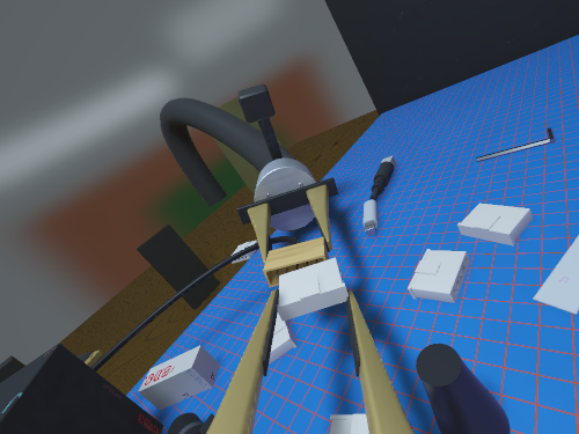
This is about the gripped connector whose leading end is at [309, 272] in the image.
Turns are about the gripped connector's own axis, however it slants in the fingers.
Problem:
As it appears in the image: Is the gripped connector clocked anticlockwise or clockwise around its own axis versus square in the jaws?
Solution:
Anticlockwise
